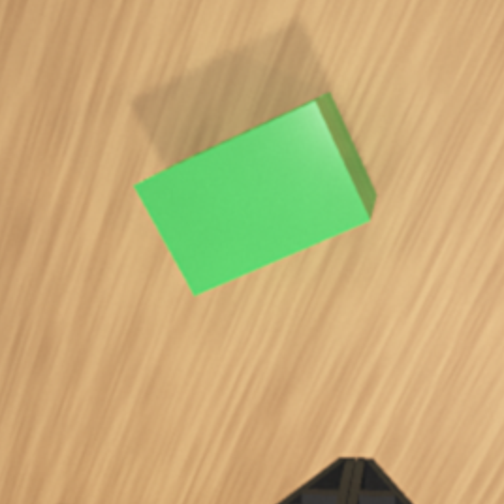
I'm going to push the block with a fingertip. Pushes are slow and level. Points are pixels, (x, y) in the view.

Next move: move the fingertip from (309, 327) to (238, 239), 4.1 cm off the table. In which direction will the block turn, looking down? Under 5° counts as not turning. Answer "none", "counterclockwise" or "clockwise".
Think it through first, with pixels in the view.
In the view, it goes mostly up.
The center of mass is at (264, 190). Projected to the push's height, it's at (255, 200).
The push's line passes left of the center of mass.
Pushing up, left of the center of mass, turns it clockwise.
Answer: clockwise
